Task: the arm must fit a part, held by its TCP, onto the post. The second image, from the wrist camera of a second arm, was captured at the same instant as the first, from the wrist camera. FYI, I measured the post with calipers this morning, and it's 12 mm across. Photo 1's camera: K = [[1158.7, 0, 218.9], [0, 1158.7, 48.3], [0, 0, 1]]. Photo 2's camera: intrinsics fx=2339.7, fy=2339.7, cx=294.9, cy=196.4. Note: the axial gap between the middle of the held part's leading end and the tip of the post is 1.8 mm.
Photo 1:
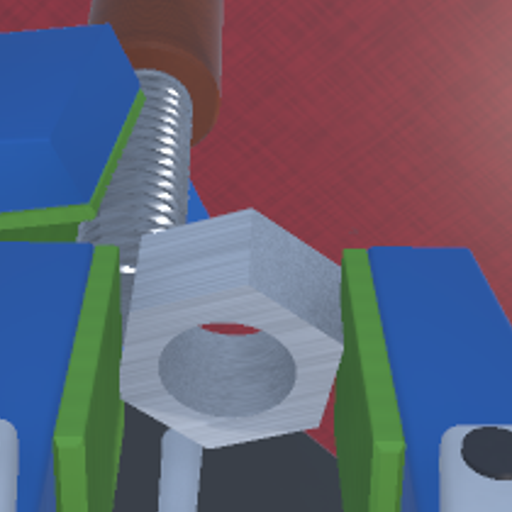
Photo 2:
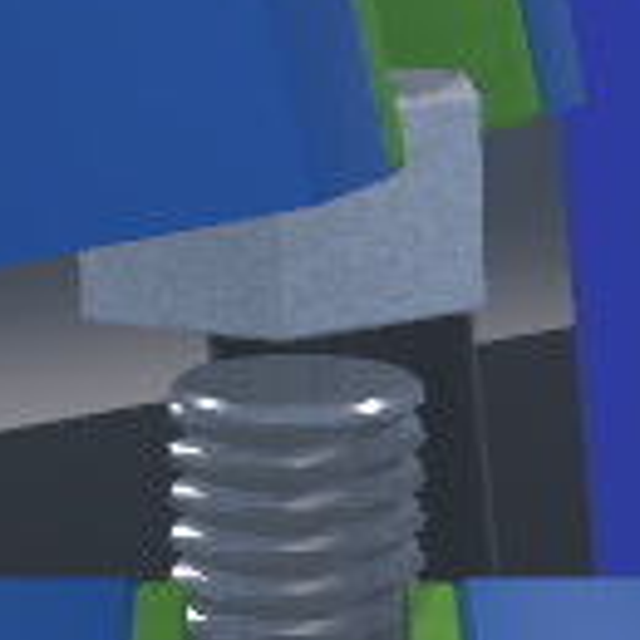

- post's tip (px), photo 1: [123, 310]
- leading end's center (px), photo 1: [232, 290]
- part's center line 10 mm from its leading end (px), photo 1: [227, 369]
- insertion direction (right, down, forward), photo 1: [0.02, -0.56, 0.83]
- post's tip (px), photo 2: [296, 379]
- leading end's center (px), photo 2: [284, 292]
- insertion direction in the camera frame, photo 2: [0.00, 0.99, 0.14]
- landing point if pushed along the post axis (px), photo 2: [284, 327]
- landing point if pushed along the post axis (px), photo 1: [232, 277]
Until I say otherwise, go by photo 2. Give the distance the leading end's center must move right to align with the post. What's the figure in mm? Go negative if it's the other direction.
0.6
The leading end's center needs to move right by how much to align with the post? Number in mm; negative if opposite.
0.6
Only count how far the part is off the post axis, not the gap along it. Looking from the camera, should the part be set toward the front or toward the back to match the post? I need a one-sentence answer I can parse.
It should be set toward the front.
